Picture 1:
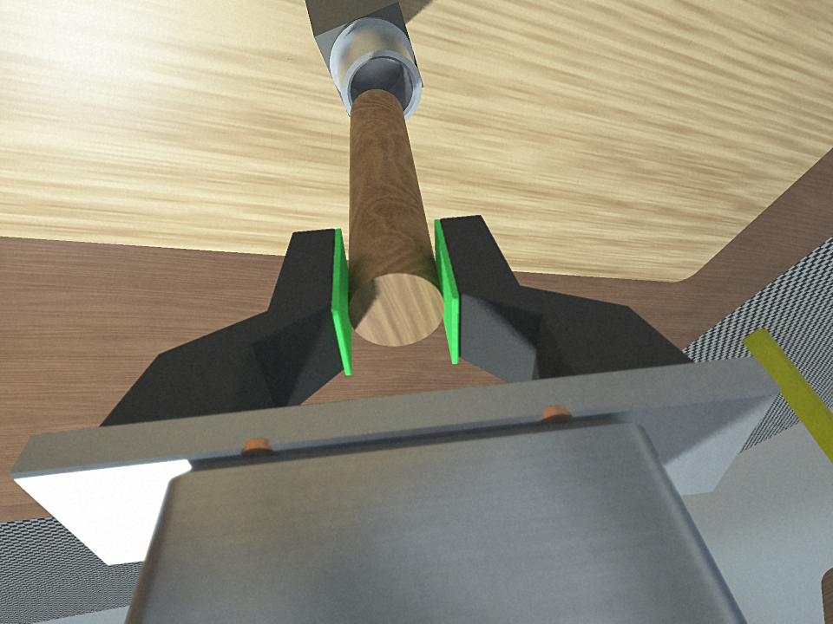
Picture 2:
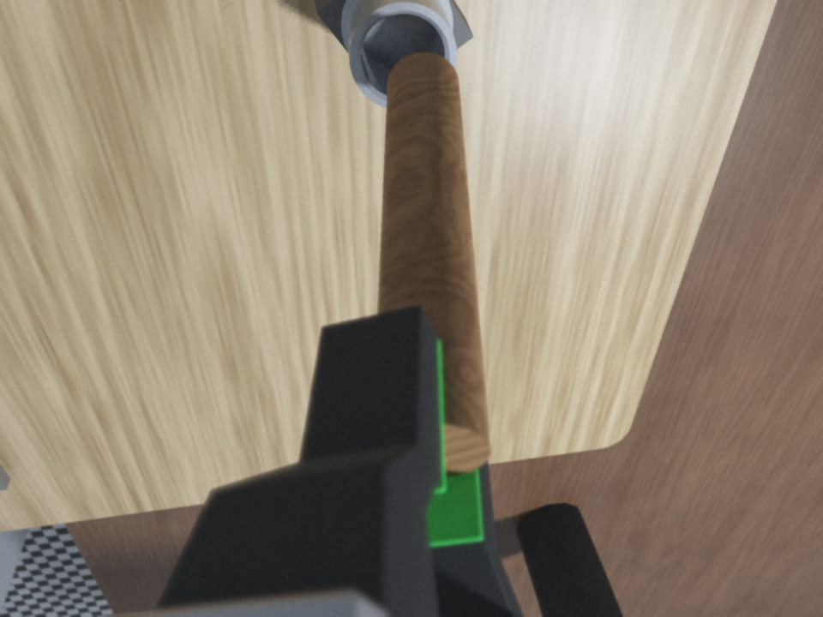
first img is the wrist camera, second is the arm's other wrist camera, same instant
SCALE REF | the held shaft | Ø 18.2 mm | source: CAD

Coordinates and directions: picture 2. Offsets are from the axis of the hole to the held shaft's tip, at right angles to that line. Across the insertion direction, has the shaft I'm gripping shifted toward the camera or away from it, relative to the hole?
It has shifted away from the camera.

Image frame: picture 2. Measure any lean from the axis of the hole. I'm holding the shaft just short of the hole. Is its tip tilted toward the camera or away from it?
Toward the camera.

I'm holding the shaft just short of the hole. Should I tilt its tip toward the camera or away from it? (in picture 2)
Away from the camera.

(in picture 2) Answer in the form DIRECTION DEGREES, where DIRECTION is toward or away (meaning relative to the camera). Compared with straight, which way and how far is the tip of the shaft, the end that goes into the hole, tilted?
toward 7

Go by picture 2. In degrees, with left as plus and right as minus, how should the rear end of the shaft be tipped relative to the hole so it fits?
-6°

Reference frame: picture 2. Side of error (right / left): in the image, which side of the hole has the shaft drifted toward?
Right

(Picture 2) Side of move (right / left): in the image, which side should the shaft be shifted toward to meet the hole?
Left
